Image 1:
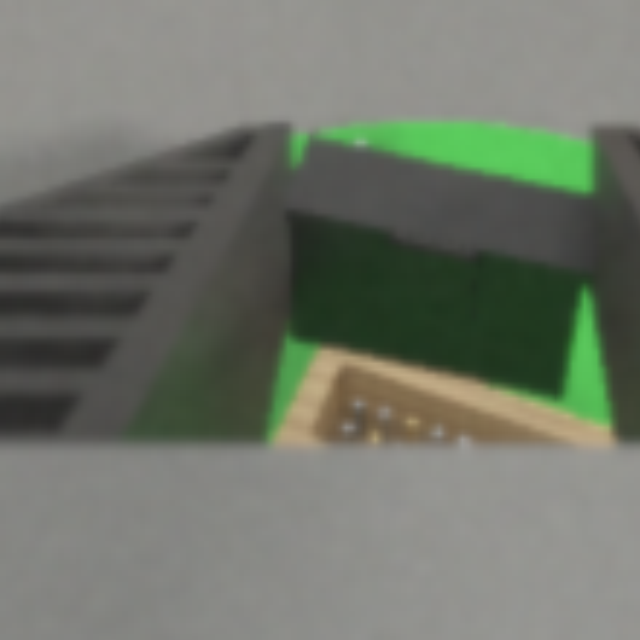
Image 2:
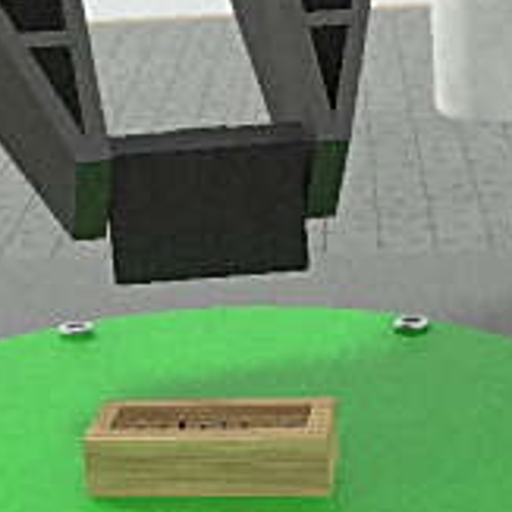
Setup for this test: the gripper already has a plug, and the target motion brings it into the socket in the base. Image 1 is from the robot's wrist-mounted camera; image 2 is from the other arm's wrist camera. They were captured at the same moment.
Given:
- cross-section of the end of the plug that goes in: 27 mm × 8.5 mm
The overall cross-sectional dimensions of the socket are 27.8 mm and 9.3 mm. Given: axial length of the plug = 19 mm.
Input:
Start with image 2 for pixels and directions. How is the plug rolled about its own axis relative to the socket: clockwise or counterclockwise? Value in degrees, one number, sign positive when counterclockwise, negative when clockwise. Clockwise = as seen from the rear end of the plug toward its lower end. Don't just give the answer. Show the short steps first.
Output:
Across its lower end, its midline runs from (116, 275) to (309, 260)
Matched to the socket, that would run from (117, 270) to (308, 265)
So it's rolled about 8° counterclockwise
=> 8
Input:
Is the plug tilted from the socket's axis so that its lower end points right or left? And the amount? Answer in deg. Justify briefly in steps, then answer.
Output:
Lower end at (212, 268)
10 mm back along its center line: (206, 200)
If it were straight, that would be at (207, 199)
The difference has a component of 1.7 px left
At about 7.22 px/mm, that's 1.7 / 7.22 = 0.2 mm
Its rear end leans asin(0.2 / 10) = 1° that way, so its lower end points right
=> Right, 1°
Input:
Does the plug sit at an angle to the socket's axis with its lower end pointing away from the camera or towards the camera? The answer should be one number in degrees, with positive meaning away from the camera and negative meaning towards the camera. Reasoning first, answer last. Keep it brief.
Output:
Lower end at (212, 268)
10 mm back along its center line: (206, 200)
If it were straight, that would be at (207, 199)
The difference has a component of 1.4 px towards the camera
At about 1.83 px/mm, that's 1.4 / 1.83 = 0.8 mm
Its rear end leans asin(0.8 / 10) = 5° that way, so its lower end points away from the camera
=> 5
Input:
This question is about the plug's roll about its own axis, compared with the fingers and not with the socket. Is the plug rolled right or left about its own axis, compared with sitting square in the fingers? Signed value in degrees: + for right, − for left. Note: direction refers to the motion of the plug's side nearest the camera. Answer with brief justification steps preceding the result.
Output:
Across its lower end, its midline runs from (116, 275) to (309, 260)
Square in the fingers, that would run from (117, 282) to (306, 253)
So it's rolled about 12° left
=> -12
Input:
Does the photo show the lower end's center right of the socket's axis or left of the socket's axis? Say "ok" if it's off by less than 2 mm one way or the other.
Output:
ok
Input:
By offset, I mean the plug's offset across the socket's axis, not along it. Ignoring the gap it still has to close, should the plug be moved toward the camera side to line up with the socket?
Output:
Yes
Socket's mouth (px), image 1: (446, 441)
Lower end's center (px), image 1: (433, 336)
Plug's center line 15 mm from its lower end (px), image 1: (443, 231)
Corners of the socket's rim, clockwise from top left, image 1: (341, 361), (585, 446), (560, 527), (307, 435)
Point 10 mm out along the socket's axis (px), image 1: (449, 387)
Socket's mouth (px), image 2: (211, 416)
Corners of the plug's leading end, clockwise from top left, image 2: (117, 264), (307, 249), (310, 271), (114, 287)
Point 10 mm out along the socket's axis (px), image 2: (206, 349)
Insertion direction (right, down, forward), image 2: [0.06, 0.98, 0.17]
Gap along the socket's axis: 21.2 mm
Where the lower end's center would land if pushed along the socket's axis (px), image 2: (222, 411)
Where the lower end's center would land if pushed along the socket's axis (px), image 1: (428, 454)
